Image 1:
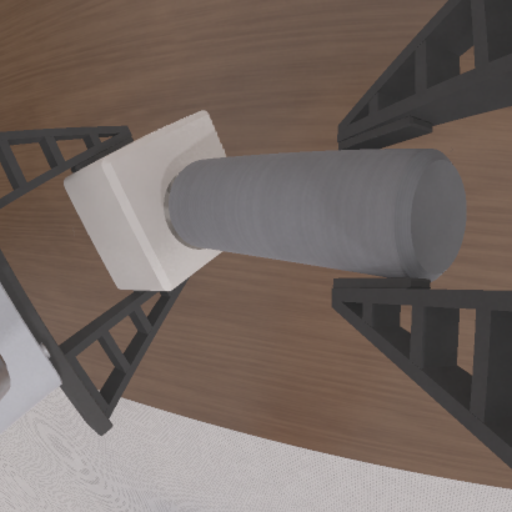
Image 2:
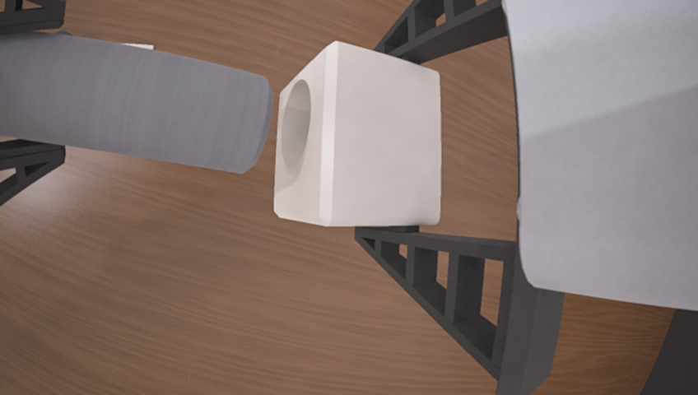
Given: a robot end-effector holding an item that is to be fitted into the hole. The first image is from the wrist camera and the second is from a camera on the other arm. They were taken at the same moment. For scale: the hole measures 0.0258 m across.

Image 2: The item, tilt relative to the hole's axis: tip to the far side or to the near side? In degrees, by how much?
3 deg to the far side

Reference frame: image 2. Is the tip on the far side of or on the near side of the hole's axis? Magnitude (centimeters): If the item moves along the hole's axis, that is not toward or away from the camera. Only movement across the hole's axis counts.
0.66 cm to the near side

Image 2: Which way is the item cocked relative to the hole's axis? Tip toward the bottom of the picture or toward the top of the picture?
down

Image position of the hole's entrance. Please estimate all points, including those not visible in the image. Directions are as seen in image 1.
(198, 208)

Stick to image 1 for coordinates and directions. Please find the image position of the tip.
(202, 203)

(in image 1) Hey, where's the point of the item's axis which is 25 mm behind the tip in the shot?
(260, 205)

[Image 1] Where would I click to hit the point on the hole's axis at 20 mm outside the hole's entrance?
(240, 200)

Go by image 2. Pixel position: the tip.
(257, 126)

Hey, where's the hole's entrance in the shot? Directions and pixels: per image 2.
(294, 123)

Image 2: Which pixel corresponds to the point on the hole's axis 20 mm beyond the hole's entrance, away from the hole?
(223, 116)

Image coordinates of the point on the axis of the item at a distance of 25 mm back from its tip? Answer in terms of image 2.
(161, 106)

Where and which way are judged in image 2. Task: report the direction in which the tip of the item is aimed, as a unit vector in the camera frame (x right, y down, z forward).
[0.83, 0.13, 0.55]

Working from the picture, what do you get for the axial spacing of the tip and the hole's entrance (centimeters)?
1.16

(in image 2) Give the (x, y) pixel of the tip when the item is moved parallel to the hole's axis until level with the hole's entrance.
(300, 130)

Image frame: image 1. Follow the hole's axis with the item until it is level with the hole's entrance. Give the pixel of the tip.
(180, 207)
